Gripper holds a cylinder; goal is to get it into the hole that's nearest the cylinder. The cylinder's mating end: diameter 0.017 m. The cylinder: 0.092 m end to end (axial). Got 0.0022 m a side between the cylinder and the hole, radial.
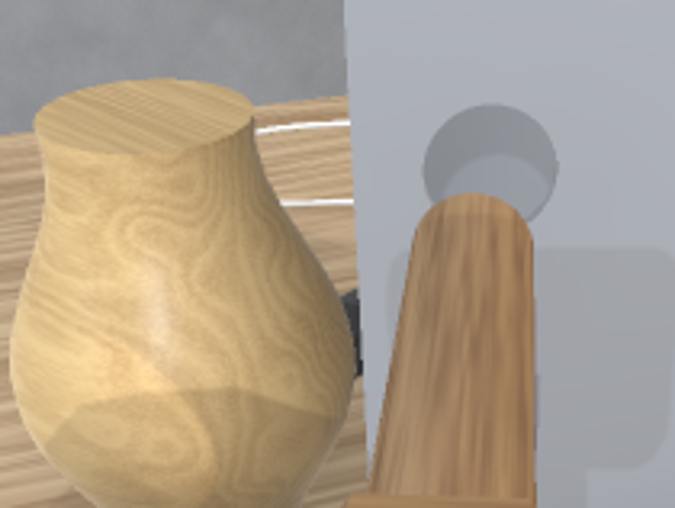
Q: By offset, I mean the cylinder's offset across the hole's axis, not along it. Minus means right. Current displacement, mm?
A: 4 mm

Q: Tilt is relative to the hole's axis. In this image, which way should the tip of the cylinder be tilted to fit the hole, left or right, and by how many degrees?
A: Left, 5.1 degrees

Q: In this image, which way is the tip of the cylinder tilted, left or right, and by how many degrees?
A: Right, 5.1 degrees
